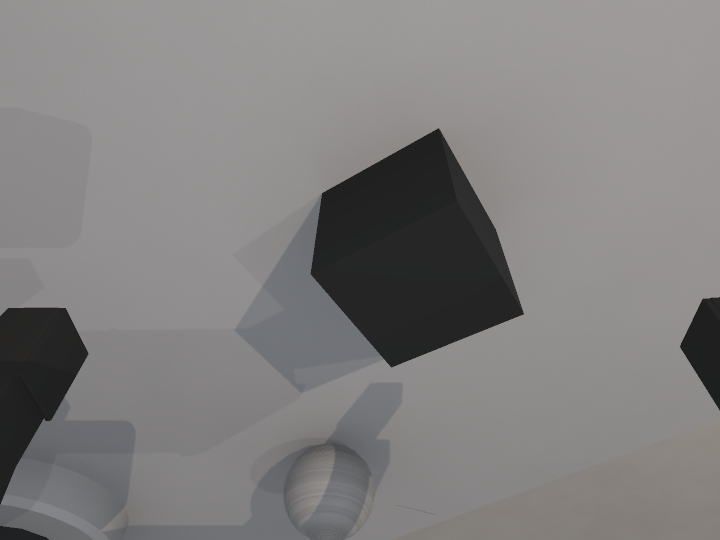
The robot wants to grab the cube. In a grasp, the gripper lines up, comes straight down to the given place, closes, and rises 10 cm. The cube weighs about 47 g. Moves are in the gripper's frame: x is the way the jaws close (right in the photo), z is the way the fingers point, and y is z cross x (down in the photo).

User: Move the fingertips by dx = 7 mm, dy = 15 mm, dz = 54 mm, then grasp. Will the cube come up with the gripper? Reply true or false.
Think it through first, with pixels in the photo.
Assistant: Open fingertips: (208, 232) and (602, 224)
Their height above the table: 13 mm
Way in: clear.
The fingers overlap it by 25 mm from their tips.
Width at the pads: 44 mm
Once gripped, the pads press on it about 10° from head-on.
Weight: about 47 g
Center of mass: (414, 248), 3 mm horizontally from the middle of where it's gripped
The pads can hold that.
Answer: true

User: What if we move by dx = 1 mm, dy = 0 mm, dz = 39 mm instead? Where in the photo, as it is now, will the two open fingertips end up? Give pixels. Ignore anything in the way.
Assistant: (155, 214) and (616, 204)

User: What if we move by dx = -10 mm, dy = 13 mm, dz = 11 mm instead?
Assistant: (74, 337) and (591, 330)

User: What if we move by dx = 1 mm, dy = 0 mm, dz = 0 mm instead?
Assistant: (81, 331) and (693, 322)

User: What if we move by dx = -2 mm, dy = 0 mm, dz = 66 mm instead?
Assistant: (174, 162) and (565, 152)
